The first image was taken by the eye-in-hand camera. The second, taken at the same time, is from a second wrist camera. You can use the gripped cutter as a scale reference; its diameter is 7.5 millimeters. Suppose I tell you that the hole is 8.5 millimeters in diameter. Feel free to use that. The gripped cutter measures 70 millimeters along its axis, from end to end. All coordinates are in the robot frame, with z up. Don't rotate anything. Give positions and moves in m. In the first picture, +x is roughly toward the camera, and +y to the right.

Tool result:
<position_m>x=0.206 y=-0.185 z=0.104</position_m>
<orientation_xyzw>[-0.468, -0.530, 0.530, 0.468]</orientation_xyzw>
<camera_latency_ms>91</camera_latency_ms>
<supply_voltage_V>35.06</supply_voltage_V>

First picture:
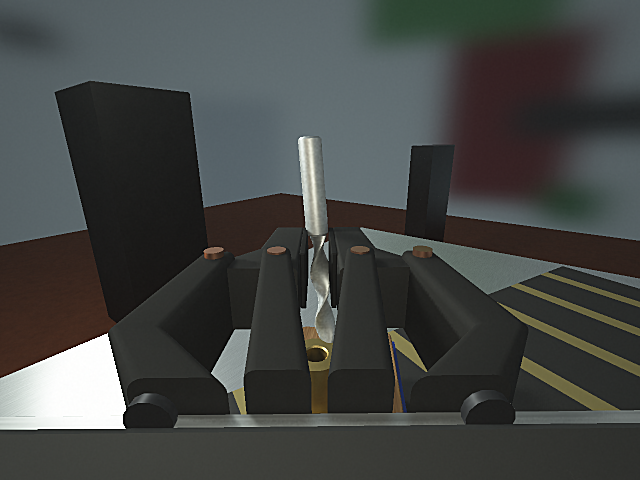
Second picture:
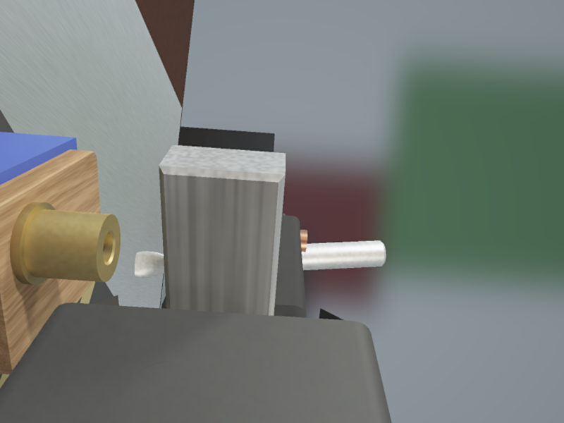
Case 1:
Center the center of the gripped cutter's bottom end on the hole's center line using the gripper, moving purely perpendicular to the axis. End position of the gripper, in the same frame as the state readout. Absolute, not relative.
x=0.205 y=-0.189 z=0.104

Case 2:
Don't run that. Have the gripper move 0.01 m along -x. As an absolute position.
x=0.196 y=-0.185 z=0.104

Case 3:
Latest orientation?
[-0.468, -0.530, 0.530, 0.468]
